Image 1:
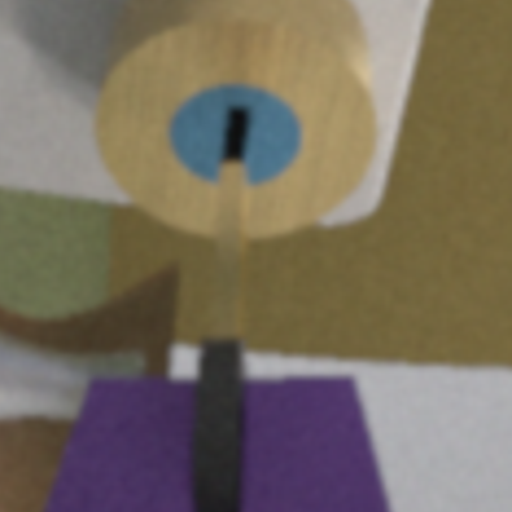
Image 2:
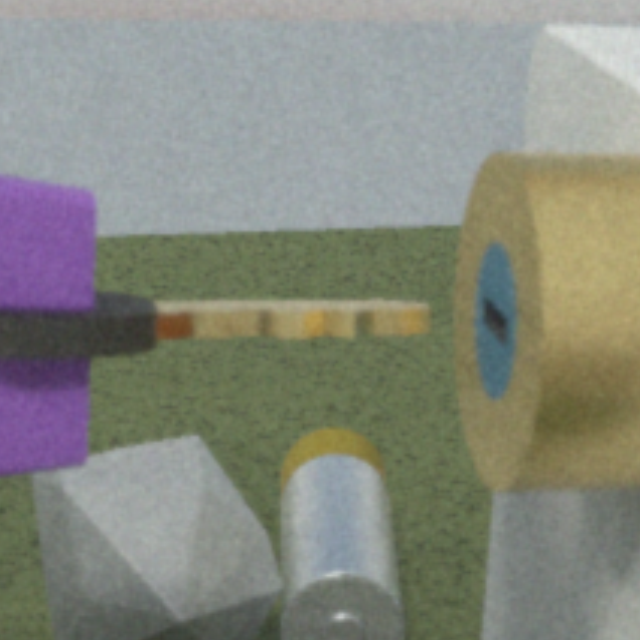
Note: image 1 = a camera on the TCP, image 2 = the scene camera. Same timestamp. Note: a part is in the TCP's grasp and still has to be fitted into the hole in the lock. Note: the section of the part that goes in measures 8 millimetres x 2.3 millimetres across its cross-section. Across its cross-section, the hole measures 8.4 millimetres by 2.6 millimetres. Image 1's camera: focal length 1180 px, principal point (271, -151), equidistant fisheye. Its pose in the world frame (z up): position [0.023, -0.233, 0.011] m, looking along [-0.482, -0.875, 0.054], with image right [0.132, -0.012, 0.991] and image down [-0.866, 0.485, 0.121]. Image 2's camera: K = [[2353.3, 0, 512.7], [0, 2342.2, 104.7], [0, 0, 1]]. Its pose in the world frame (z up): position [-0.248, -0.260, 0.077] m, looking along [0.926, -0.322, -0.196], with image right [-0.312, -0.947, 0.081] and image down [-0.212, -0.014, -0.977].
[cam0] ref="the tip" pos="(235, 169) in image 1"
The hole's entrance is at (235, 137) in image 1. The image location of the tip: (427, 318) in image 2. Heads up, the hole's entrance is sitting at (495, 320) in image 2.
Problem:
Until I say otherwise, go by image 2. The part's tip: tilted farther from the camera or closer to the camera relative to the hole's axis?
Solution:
farther

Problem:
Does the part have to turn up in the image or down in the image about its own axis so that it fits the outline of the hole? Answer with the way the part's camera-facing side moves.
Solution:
down

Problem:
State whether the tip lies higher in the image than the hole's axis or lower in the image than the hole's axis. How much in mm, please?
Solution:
higher, 0.2 mm
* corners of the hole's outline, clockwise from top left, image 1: (227, 104), (253, 107), (243, 168), (218, 165)
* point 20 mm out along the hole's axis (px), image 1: (229, 275)
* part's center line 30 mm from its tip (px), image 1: (225, 422)
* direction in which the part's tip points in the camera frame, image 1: [0.00, -0.50, 0.87]
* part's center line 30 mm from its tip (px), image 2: (81, 322)
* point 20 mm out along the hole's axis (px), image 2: (268, 320)
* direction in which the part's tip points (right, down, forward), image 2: [0.94, 0.02, 0.34]
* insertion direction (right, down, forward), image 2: [0.96, 0.03, 0.27]
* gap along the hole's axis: 5.9 mm
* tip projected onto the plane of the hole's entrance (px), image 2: (493, 318)
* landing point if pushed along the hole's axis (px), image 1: (236, 132)

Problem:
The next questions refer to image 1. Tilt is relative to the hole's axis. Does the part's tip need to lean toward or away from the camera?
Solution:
It needs to lean away from the camera.

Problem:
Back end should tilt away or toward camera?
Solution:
toward
